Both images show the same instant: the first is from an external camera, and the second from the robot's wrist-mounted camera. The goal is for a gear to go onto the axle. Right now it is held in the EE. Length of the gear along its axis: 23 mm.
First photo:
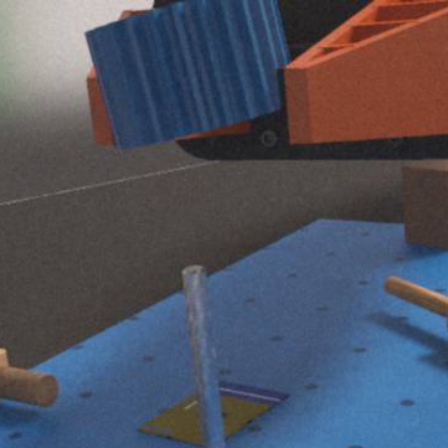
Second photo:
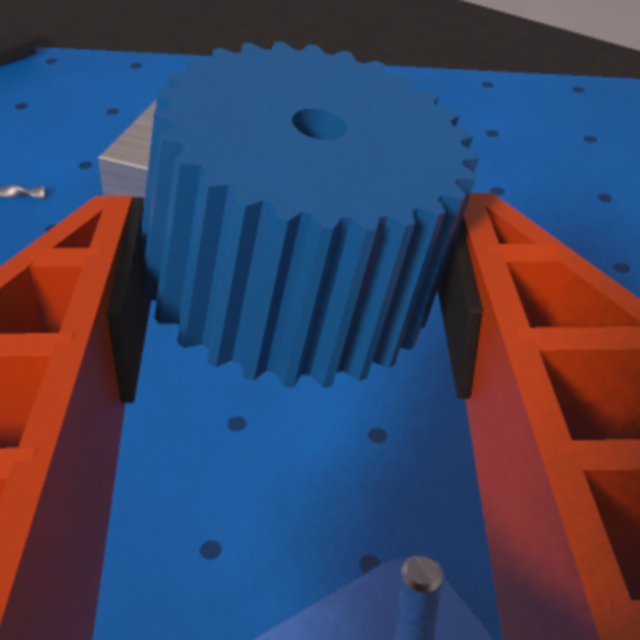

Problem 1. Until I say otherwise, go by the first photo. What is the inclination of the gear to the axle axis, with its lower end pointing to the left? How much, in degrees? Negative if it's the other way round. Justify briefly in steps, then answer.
Lower end at (207, 124)
20 mm back along its center line: (181, 23)
If it were straight, that would be at (196, 20)
The difference has a component of 15.4 px to the left
At about 5.19 px/mm, that's 15.4 / 5.19 = 3.0 mm
Its back end leans asin(3.0 / 20) = 9° that way, so its lower end points to the right
So: -9
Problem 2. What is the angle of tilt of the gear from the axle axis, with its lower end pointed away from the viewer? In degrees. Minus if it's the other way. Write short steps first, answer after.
If it were straight, the gear would be seen about 81° from end-on
It's seen about 87° from end-on
Its back end leans 87 - 81 = 6° away from the viewer, so its lower end points toward the viewer
So: -6
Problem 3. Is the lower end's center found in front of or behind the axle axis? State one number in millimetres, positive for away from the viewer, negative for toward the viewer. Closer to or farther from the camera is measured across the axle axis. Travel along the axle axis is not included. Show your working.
The first photo: lower end at (207, 124), axle at (193, 268)
The second photo: lower end at (285, 274), axle at (422, 570)
Let g be the gap along the axis, d the offset away from the first photo's camera, and s the offset to the right in the first photo
s ≈ 6.3 mm
In the first photo it looks 27.8 mm out along the axis: 0.96 g + 0.28 d = 27.8
In the second photo it looks 31.4 mm out along the axis: 0.55 g - 0.62 d - 0.56 s = 31.4
Solving: g = 36.1 mm, d = -24.3 mm
So: -24.3
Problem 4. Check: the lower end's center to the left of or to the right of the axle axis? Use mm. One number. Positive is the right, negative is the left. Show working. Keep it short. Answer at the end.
Lower end at (207, 124), axle at (193, 268)
Gap along the axis ≈ 36.2 mm
Pushed straight on, it lands at (226, 298)
Its miss has a component of 28.9 px to the right
Scale that way ≈ 4.57 px/mm
Offset = 28.9 / 4.57 = 6.3 mm
So: 6.3
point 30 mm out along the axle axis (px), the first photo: (178, 138)
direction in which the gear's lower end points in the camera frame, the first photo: [0.26, 0.94, 0.21]
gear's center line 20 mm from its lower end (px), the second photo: (314, 145)
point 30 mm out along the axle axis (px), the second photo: (439, 417)
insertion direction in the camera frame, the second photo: [-0.01, 0.83, 0.56]
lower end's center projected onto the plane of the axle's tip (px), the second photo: (288, 459)
